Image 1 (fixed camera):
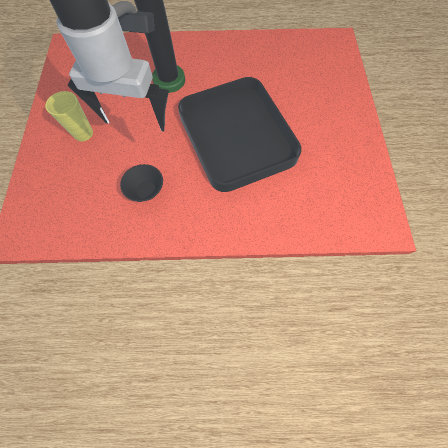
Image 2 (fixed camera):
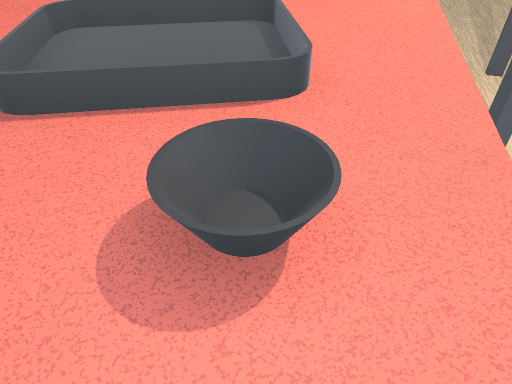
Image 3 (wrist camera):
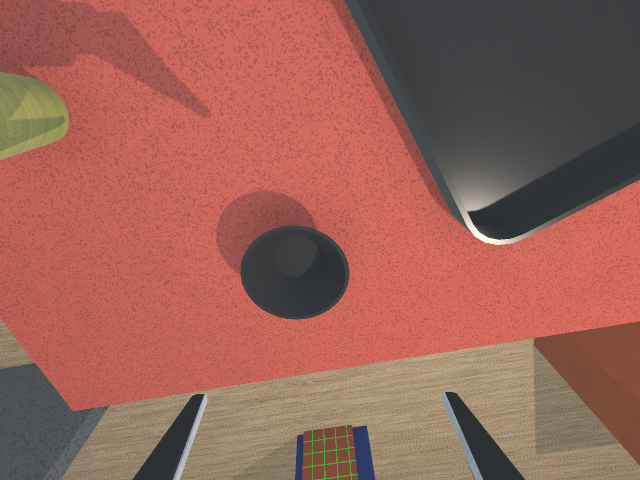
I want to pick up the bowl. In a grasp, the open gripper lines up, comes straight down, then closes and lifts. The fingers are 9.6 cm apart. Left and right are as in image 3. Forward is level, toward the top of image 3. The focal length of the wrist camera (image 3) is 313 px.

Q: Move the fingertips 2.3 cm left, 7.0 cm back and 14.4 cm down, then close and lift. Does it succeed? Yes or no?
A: No

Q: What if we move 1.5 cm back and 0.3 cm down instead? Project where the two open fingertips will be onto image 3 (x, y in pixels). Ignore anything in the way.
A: [214, 415] and [434, 412]

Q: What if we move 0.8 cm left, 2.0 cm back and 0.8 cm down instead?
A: [200, 413] and [410, 411]
